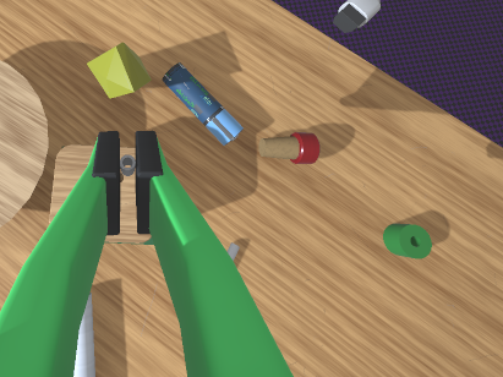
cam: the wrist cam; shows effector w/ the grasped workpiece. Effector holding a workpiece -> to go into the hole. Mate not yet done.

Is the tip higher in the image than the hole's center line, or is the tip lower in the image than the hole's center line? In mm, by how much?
Lower, 0.2 mm
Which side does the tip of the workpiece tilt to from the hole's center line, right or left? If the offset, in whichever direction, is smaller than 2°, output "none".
none
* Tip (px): (127, 169)
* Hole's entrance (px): (117, 177)
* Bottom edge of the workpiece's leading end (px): (127, 176)
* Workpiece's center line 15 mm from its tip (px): (127, 165)
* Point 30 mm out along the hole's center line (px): (115, 172)
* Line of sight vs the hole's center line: 5°
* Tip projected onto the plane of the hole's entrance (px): (128, 177)
